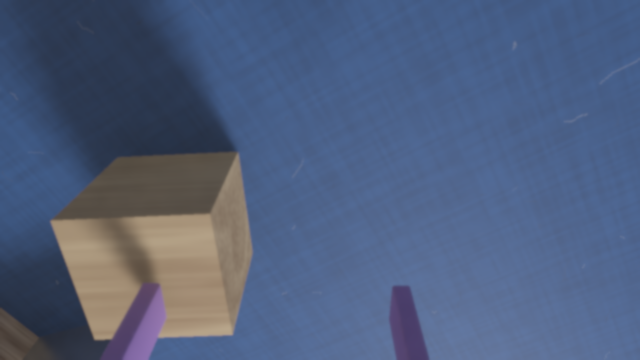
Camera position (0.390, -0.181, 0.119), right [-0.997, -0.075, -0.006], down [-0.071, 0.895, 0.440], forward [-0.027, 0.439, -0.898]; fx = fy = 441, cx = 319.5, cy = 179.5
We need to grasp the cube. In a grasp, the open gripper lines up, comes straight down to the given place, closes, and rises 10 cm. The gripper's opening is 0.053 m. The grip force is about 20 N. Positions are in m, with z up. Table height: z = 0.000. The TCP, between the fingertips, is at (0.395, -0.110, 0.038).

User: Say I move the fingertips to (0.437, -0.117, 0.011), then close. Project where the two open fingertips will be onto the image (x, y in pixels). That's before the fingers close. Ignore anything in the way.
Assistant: (45, 203) and (233, 205)

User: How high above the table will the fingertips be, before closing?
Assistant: 0.011 m

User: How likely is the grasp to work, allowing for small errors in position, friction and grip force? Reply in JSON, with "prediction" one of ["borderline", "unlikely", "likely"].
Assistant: {"prediction": "borderline"}

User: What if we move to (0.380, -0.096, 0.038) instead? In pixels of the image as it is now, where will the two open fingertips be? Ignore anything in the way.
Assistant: (229, 343) and (442, 346)

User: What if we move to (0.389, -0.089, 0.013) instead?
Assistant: (216, 295) and (388, 297)

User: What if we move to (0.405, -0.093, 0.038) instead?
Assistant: (131, 347) and (342, 349)

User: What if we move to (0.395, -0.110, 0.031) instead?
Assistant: (173, 280) and (386, 282)

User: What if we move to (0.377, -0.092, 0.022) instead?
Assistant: (252, 312) and (436, 314)
